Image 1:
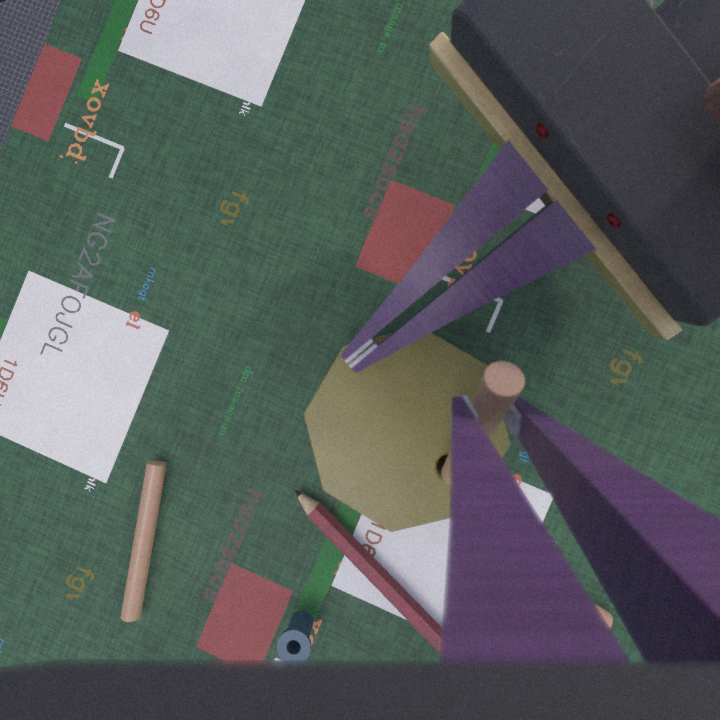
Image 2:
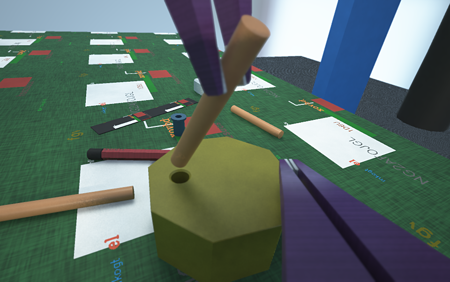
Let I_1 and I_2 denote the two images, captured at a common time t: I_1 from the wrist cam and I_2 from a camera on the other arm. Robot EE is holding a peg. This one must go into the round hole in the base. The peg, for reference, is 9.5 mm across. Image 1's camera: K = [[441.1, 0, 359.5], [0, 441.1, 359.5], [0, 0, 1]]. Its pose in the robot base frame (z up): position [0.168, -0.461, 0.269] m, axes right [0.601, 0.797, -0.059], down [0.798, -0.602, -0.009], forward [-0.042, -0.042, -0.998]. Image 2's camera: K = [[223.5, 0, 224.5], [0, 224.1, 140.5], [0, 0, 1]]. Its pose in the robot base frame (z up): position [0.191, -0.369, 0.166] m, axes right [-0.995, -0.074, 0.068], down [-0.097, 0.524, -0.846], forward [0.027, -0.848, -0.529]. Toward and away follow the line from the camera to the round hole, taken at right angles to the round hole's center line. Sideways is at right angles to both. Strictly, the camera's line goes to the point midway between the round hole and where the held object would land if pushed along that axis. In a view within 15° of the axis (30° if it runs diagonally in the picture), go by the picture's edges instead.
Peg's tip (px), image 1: (453, 473)
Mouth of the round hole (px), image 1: (449, 466)
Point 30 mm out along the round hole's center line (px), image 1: (461, 486)
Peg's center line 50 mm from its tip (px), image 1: (478, 426)
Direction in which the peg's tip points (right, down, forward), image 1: [0.03, 0.51, 0.86]
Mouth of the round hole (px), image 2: (180, 176)
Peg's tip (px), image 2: (179, 159)
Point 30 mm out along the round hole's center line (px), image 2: (177, 130)
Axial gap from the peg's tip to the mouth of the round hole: 11 mm
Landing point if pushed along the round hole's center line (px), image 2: (180, 175)
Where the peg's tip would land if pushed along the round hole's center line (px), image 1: (449, 467)
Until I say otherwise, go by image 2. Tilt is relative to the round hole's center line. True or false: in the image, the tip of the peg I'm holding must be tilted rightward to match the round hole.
True
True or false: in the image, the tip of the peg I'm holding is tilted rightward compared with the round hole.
False
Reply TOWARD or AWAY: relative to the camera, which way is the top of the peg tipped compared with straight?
TOWARD
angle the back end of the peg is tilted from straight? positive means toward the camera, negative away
+25°
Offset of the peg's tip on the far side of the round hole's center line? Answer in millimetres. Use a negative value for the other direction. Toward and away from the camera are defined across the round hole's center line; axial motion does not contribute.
0
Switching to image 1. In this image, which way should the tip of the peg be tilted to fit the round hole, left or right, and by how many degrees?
Right, 16 degrees
